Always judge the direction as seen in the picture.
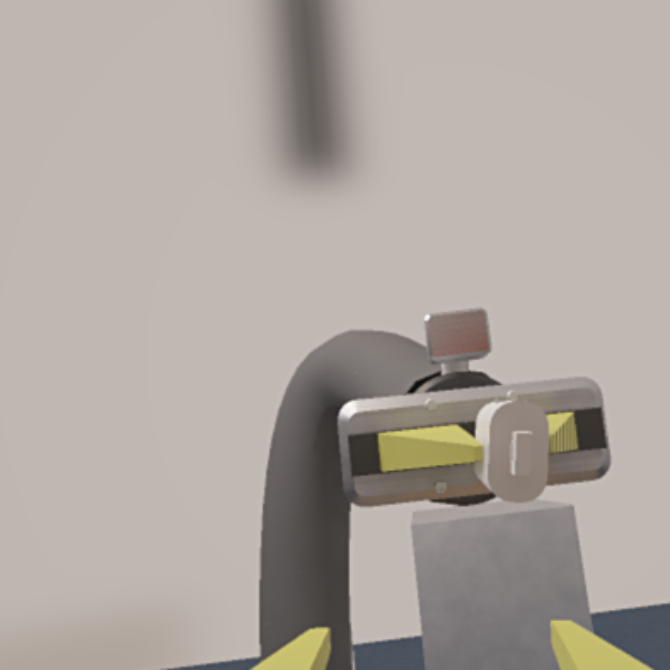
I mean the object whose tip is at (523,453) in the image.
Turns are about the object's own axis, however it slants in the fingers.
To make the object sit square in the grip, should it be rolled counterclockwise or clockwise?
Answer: Counterclockwise
